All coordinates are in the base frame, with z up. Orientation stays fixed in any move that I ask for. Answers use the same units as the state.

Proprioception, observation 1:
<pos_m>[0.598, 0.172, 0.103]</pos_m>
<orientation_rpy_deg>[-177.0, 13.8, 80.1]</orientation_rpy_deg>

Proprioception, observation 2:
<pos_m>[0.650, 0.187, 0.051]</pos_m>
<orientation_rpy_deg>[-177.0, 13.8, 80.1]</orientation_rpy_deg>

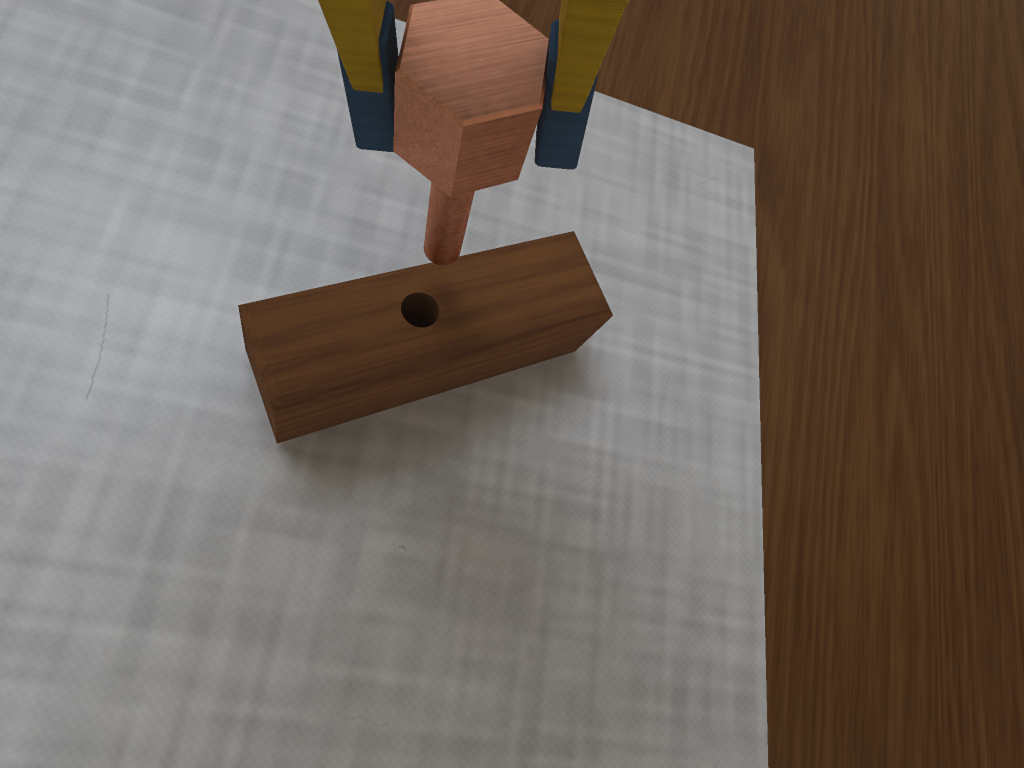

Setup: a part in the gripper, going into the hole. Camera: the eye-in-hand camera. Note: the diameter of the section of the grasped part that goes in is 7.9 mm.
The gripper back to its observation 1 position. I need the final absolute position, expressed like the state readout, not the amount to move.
[0.598, 0.172, 0.103]
